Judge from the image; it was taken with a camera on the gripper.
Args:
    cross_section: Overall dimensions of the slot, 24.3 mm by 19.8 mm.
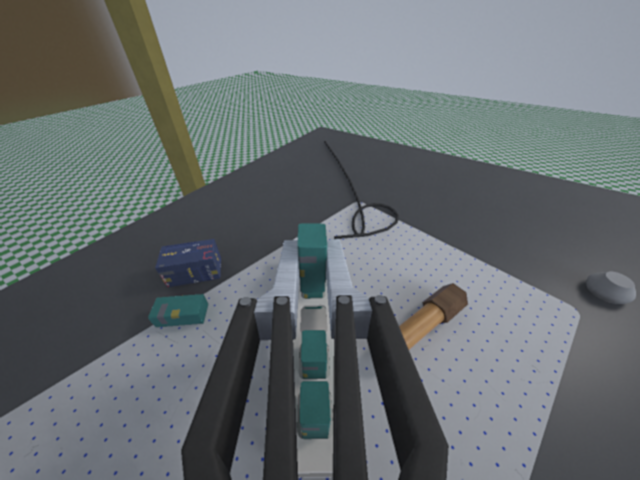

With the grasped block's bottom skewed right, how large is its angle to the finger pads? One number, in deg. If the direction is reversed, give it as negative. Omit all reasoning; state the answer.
0
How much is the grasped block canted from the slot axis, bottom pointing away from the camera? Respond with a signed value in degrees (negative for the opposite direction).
0
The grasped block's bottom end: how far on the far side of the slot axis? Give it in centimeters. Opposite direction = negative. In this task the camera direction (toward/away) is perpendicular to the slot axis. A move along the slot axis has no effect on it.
0.17
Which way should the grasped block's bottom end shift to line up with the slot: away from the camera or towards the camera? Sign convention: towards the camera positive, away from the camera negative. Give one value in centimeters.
0.17
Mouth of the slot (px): (313, 318)
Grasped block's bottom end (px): (312, 280)
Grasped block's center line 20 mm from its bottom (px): (312, 257)
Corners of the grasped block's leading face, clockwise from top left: (300, 268), (324, 268), (325, 292), (300, 293)
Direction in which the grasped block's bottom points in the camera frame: [0.00, 0.74, 0.67]
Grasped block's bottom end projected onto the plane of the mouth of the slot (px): (313, 316)
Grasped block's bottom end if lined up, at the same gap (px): (313, 282)
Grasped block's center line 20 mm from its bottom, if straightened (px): (312, 257)
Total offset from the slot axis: 0.17 cm
